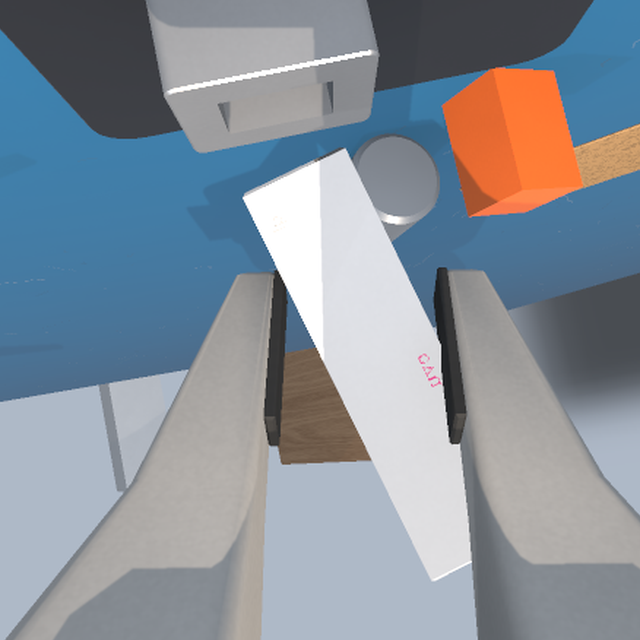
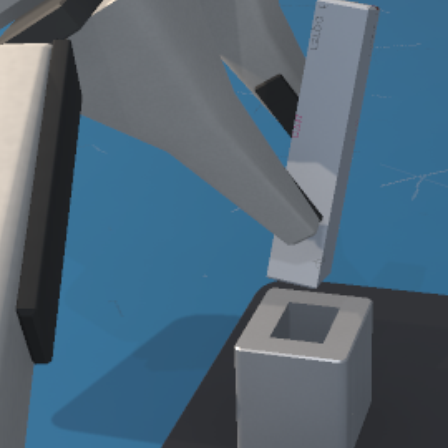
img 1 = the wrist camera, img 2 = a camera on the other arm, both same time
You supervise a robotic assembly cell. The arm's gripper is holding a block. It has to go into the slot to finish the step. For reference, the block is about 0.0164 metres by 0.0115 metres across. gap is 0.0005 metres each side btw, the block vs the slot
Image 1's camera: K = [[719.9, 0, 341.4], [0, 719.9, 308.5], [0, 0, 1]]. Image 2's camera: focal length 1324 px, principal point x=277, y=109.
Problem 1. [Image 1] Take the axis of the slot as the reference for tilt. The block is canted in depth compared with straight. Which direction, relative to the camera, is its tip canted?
Toward the camera
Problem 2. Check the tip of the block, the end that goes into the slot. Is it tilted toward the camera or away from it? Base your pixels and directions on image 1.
Toward the camera
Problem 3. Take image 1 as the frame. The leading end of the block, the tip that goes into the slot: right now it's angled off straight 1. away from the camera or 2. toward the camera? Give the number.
2
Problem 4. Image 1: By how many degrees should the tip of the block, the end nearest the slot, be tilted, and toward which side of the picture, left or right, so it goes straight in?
14° to the right
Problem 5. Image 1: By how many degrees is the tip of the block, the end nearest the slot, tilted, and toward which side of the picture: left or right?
14° to the left
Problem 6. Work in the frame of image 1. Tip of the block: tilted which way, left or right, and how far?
14° to the left
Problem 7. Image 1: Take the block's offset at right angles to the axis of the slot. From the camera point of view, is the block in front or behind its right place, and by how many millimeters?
In front, 1.5 mm
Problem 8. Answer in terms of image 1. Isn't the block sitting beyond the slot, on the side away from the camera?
No
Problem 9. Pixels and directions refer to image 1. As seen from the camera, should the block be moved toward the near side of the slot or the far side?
far
